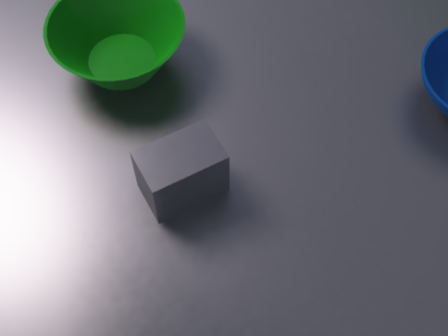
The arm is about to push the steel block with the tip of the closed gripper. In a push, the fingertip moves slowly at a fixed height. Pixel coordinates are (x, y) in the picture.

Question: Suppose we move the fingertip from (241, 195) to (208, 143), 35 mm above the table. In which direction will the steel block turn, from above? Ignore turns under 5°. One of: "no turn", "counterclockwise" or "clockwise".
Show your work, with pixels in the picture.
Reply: In the picture, it goes mostly up.
The center of mass is at (181, 171).
The push's line passes right of the center of mass.
Pushing up, right of the center of mass, turns it counterclockwise.
Answer: counterclockwise
